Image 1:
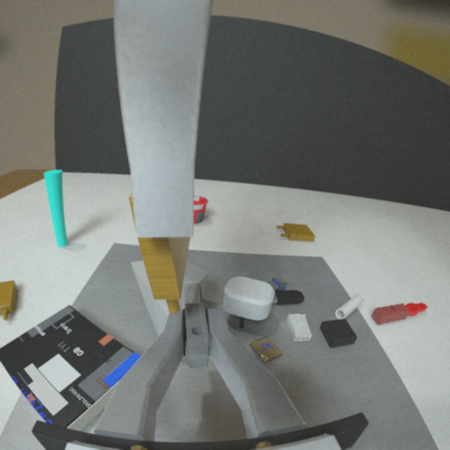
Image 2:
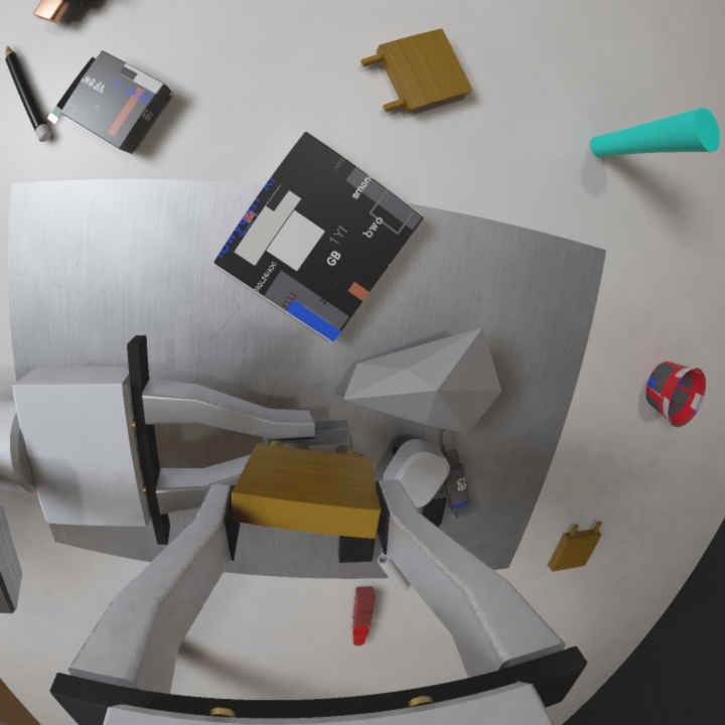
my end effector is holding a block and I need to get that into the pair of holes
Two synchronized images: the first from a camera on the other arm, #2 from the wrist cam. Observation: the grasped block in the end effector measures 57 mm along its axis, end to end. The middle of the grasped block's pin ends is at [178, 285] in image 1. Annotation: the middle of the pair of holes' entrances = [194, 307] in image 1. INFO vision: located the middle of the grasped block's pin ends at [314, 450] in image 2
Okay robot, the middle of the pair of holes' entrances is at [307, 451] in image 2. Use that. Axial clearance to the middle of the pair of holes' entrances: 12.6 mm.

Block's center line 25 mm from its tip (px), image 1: [171, 243]
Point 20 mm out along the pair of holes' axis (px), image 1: [194, 276]
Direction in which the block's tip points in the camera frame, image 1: [0.04, 0.88, 0.47]
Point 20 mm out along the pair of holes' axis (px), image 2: [308, 474]
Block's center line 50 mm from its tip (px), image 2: [306, 506]
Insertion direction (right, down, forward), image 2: [-0.14, -0.26, 0.96]
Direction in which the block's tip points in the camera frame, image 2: [-0.05, -0.15, 0.99]
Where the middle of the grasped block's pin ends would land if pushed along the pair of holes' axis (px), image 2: [313, 437]
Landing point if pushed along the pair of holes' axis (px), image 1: [179, 304]
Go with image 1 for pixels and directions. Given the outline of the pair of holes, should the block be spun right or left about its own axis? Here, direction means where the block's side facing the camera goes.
Right
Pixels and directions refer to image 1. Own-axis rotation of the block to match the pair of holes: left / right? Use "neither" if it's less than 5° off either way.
Right
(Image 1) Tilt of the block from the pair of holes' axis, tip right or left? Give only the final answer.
Right
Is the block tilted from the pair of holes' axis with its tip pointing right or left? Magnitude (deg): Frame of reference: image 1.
Right, 6.5°
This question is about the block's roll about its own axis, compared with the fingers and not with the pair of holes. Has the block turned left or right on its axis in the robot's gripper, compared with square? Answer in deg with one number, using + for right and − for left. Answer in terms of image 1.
-7.2
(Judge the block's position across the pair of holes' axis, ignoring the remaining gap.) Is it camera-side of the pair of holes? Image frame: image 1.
No.
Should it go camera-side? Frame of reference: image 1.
Yes.
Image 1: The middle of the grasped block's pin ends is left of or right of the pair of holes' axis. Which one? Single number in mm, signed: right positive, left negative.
-7.6
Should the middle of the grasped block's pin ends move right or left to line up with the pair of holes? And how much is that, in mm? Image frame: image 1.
Right, 7.6 mm
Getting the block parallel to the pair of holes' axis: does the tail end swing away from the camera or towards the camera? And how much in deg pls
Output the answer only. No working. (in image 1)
Away, 5.4°
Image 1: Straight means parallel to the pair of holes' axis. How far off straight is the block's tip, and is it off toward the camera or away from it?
5.4°, away from the camera
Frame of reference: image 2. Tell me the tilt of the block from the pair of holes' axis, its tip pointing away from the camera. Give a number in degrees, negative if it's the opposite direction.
6.7
